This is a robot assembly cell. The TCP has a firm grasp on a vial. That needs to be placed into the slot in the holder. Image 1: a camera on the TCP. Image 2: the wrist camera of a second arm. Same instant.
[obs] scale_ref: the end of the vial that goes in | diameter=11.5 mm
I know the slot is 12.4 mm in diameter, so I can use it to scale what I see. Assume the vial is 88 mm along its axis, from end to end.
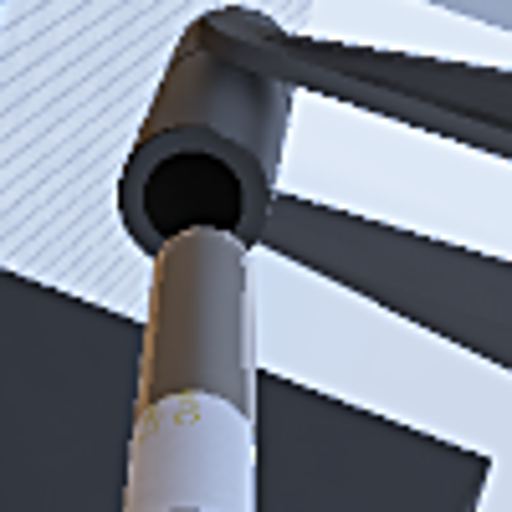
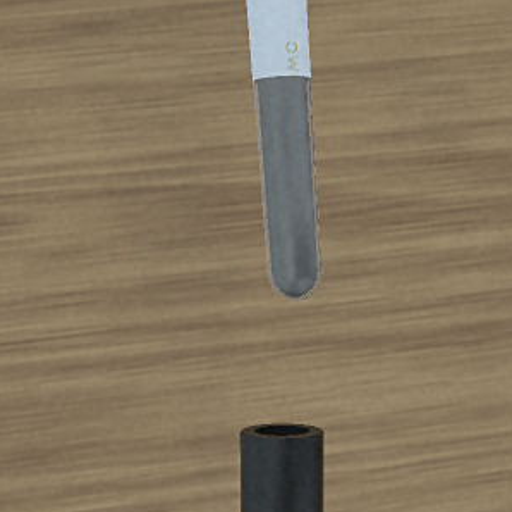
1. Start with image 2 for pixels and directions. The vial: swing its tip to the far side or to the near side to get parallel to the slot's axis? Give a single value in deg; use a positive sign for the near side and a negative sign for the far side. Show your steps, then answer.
If it were straight, the vial would be seen about 88° from end-on
It's seen about 83° from end-on
Its rear end leans 88 - 83 = 5° to the near side, so its tip points to the far side
Answer: +5
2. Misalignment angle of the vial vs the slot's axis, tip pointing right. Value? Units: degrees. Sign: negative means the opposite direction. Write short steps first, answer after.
Tip at (296, 300)
50 mm back along its center line: (279, 44)
If it were straight, that would be at (296, 49)
The difference has a component of 17.2 px left
At about 5.02 px/mm, that's 17.2 / 5.02 = 3.4 mm
Its rear end leans asin(3.4 / 50) = 4° that way, so its tip points right
Answer: +4
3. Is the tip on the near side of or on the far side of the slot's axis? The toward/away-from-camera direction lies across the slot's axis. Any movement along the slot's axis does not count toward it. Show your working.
Image 2: tip at (296, 300), slot at (282, 430)
Image 1: tip at (204, 259), slot at (193, 199)
Let g be the gap along the axis, d the offset away from image 2's camera, and s the offset to the right in image 2
s ≈ 3.2 mm
In image 2 it looks 27.6 mm out along the axis: 0.98 g + 0.19 d = 27.6
In image 1 it looks 3.2 mm across the axis (right is positive): -1.0 d + 0.03 s = 3.2
Solving: g = 28.8 mm, d = -3.1 mm
Answer: near side
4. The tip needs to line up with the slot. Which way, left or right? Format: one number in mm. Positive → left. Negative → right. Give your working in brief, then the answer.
Tip at (296, 300), slot at (282, 430)
Gap along the axis ≈ 28.7 mm
Pushed straight in, it lands at (296, 433)
Its miss has a component of 14.5 px right
Scale that way ≈ 4.51 px/mm
Offset = 14.5 / 4.51 = 3.2 mm
Answer: +3.2
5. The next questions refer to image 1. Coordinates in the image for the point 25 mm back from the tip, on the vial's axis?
(198, 359)
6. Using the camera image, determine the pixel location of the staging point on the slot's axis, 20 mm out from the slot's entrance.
(176, 251)
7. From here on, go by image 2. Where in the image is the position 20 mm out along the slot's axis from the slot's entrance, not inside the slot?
(281, 340)
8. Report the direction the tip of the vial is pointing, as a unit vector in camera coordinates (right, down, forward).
[0.06, 0.96, 0.28]
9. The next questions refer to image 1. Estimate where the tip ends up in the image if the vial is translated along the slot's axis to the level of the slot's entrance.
(226, 184)
